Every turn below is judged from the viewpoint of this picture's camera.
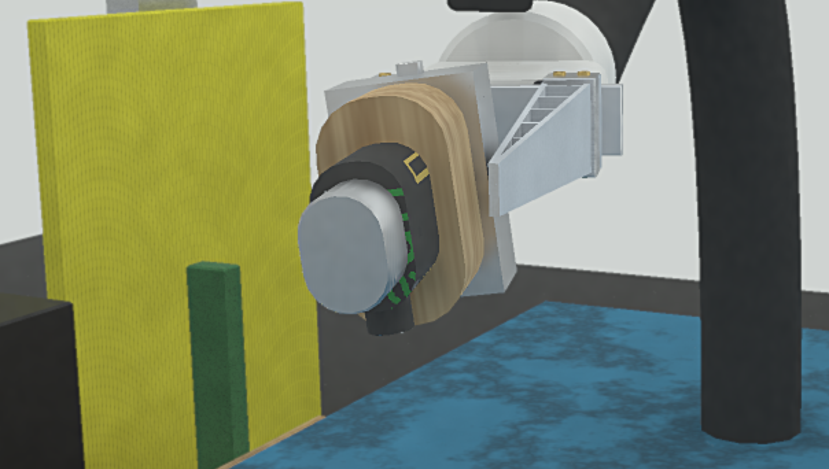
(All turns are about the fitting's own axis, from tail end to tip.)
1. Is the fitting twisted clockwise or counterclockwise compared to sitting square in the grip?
counterclockwise
